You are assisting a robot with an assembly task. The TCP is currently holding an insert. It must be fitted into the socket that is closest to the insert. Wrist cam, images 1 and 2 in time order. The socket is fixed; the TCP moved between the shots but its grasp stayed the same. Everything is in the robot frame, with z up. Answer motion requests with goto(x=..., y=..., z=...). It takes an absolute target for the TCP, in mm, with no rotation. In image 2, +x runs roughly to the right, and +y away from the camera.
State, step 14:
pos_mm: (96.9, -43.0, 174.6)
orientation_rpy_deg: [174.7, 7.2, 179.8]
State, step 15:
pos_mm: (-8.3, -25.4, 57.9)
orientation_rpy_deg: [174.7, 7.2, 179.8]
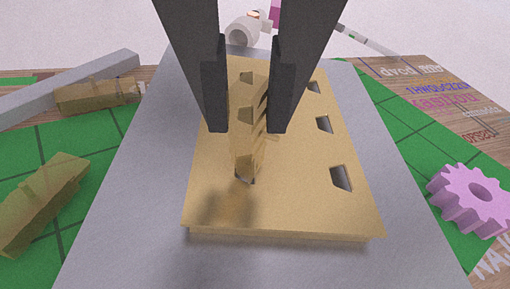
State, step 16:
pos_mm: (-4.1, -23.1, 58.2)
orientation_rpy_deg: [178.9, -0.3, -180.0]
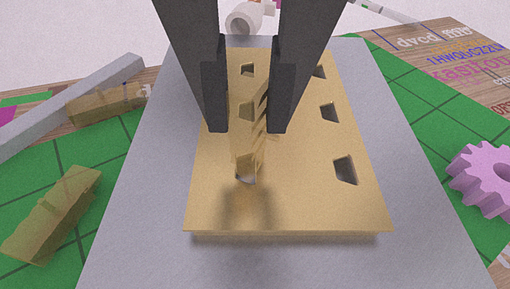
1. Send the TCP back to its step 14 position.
goto(x=96.9, y=-43.0, z=174.6)
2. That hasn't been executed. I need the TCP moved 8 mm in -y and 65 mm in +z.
goto(x=-4.1, y=-31.1, z=123.2)
